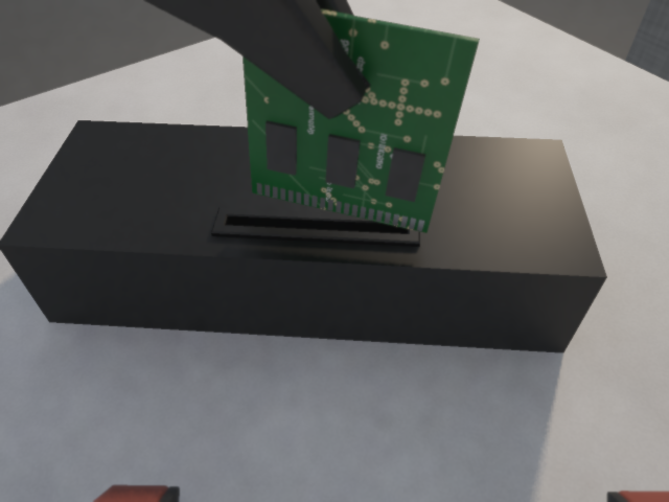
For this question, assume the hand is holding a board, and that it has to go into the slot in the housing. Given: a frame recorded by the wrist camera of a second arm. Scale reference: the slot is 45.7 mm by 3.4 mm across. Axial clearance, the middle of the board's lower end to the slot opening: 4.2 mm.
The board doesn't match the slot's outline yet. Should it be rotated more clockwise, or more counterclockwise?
It should be rotated more counterclockwise.
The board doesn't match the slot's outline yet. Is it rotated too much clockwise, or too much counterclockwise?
It's rotated too much clockwise.
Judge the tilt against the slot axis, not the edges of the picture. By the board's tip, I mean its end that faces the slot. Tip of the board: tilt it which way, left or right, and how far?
4° to the right
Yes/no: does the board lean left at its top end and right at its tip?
no
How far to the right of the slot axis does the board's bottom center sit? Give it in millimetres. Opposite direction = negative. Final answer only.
+5.5
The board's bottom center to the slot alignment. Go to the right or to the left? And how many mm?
left, 5.5 mm
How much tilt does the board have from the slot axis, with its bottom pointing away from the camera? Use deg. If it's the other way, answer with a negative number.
+1
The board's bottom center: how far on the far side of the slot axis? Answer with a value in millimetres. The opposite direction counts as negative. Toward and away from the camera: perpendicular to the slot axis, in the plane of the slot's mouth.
+0.1
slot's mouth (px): x=316, y=223
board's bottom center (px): x=338, y=211
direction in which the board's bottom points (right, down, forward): [-0.06, 0.65, 0.76]
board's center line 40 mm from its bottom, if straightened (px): x=339, y=59
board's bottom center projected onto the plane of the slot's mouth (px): x=338, y=223
